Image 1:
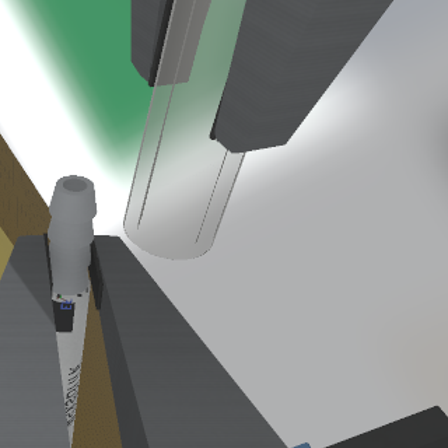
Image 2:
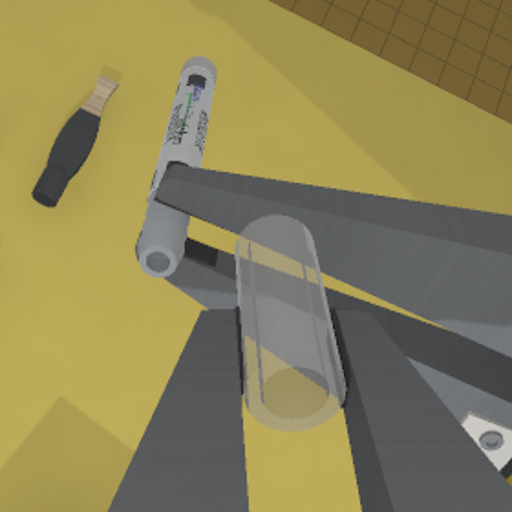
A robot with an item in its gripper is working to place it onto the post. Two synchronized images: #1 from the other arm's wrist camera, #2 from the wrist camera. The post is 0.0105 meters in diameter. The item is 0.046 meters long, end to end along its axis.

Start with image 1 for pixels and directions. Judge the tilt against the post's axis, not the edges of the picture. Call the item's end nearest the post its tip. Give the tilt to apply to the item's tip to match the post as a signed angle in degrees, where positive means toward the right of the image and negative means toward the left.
+3°

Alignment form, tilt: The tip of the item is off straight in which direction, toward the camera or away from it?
The tip is off straight by 3° away from the camera.

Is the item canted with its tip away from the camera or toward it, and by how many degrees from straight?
Tip away from the camera, 3°

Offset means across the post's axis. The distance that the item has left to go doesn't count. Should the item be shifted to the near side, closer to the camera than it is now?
No

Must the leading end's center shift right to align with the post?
No

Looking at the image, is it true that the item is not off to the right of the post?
No
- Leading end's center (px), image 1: (167, 231)
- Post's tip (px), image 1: (75, 185)
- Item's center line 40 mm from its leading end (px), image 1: (232, 9)
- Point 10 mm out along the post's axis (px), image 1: (78, 142)
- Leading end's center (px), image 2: (274, 249)
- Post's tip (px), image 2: (157, 262)
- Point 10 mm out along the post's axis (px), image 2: (152, 287)
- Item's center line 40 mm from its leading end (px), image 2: (291, 369)
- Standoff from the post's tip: 0.3 cm
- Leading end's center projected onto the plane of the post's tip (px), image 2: (274, 241)
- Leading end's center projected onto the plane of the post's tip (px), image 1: (164, 244)

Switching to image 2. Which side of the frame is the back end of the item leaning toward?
Right

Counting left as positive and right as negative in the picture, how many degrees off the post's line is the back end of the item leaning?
-4°
